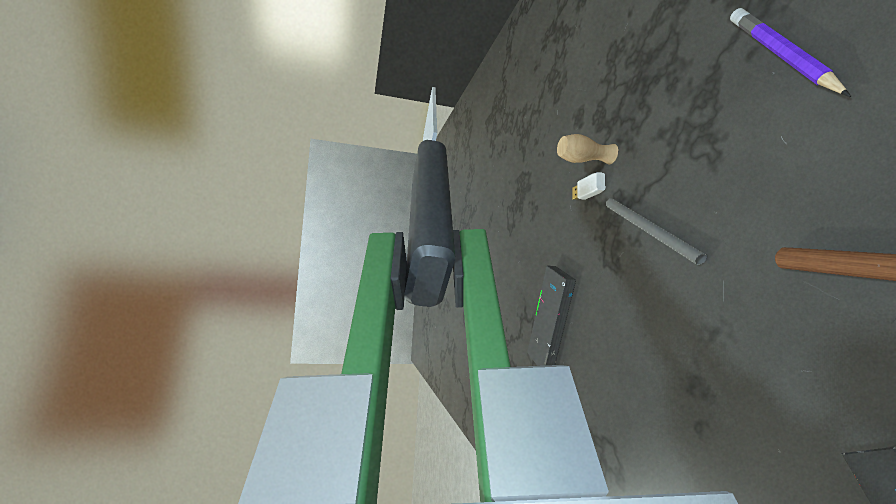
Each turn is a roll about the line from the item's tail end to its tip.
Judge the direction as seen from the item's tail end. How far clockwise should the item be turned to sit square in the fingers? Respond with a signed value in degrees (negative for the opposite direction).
-14
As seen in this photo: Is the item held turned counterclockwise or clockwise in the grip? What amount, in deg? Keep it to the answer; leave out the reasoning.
Clockwise, 14 degrees
